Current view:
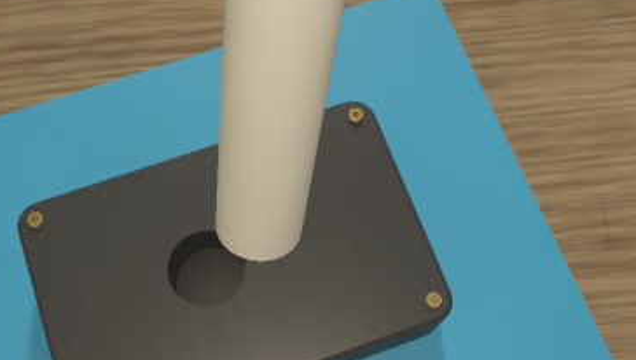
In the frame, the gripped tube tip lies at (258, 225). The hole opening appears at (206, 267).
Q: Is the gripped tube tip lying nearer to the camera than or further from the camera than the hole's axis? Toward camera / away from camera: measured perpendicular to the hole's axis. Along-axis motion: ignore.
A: nearer
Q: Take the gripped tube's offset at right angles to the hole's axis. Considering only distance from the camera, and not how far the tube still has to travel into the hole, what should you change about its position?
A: Move it farther from the camera
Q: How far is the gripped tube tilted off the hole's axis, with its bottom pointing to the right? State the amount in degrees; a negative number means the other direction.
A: -12
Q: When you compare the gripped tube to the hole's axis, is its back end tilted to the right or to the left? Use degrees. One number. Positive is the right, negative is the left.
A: 12
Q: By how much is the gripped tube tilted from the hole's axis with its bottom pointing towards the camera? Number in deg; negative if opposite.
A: 18
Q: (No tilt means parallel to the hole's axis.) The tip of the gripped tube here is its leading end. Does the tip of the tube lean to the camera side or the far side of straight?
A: It leans to the camera side, by 18°.
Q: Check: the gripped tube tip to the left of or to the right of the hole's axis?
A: right
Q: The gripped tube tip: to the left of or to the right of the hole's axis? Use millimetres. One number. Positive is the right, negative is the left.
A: 13.8
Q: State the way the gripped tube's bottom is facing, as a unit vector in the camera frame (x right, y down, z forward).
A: [-0.11, 0.60, 0.79]
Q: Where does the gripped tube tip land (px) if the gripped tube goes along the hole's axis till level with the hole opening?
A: (266, 280)
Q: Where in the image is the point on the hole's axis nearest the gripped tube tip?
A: (182, 210)
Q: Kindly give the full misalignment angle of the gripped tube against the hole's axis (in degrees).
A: 21°
